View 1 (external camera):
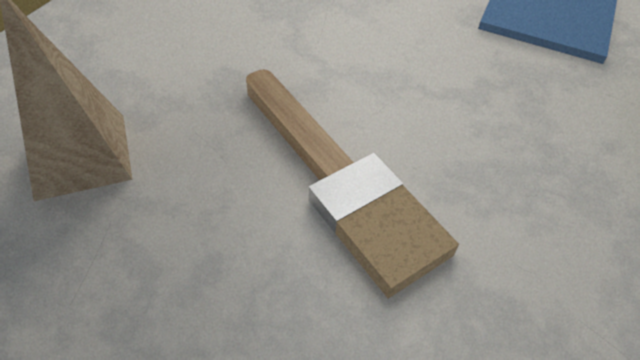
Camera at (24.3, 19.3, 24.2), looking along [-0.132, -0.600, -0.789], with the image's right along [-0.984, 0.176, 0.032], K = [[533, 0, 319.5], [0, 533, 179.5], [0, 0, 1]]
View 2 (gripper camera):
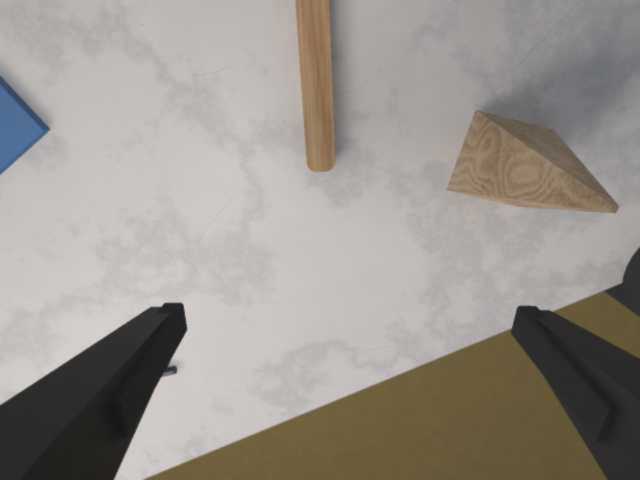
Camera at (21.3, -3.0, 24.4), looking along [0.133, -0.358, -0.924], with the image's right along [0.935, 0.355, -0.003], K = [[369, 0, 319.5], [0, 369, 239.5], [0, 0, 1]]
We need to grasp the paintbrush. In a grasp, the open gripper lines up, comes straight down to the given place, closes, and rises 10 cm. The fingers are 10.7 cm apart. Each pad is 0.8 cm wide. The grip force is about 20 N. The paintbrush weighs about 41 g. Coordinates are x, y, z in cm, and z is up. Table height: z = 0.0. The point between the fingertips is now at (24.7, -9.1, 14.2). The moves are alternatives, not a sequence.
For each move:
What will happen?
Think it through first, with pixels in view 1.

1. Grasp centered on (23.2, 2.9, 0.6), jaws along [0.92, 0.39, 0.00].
Open fingertips: (179, 256) and (353, 169)
Their height above the table: 0.6 cm
Way in: a finger hits the paintbrush at (361, 167).
Answer: A finger hits the paintbrush on the way in.

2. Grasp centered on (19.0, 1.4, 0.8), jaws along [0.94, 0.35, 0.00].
Open fingertips: (258, 214) and (420, 142)
Their height above the table: 0.8 cm
Way in: clear.
The fingers overlap it by 0.5 cm from their tips.
Width at the pads: 4.4 cm
Once gripped, the pads press on it head-on.
Weight: about 41 g
Center of mass: (343, 179), 0.2 cm horizontally from the middle of where it's gripped
The pads can hold that.
Answer: It's held firmly, and lifts cleanly.

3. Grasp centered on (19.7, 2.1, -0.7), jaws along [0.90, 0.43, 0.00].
Open fingertips: (252, 248) and (403, 162)
Their height above the table: -0.7 cm
Way in: a finger hits the table at (255, 248).
Answer: A finger hits the table on the way in.

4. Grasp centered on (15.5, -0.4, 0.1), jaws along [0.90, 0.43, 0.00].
Open fingertips: (321, 193) and (457, 117)
Their height above the table: 0.1 cm
Way in: a finger hits the paintbrush at (317, 190).
Answer: A finger hits the paintbrush on the way in.
